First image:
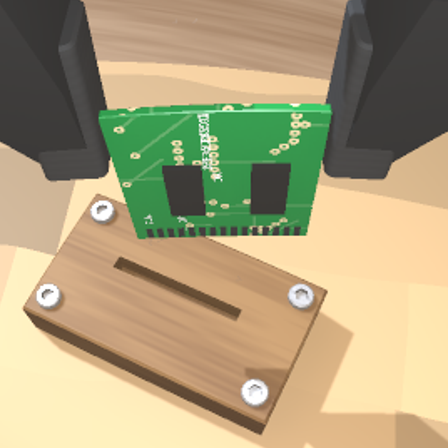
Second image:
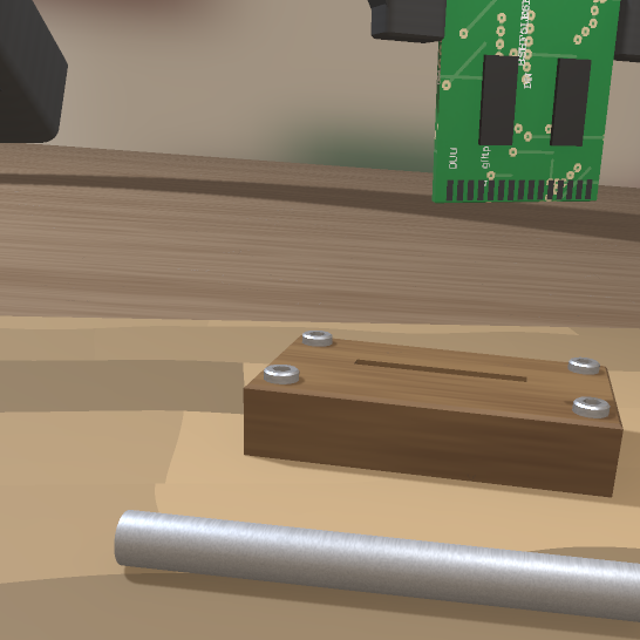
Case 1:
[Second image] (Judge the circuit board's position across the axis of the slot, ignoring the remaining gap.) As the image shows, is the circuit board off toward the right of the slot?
Yes
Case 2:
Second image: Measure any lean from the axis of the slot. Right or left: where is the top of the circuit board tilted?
left
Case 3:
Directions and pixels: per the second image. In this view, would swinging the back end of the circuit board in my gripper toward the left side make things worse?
Yes
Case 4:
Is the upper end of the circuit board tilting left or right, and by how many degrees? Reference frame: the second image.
Left, 2 degrees
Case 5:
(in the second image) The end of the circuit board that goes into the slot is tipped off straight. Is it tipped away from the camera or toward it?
away
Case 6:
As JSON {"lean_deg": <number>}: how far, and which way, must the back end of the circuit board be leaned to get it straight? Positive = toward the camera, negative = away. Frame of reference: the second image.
{"lean_deg": -3}
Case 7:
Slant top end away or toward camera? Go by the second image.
away
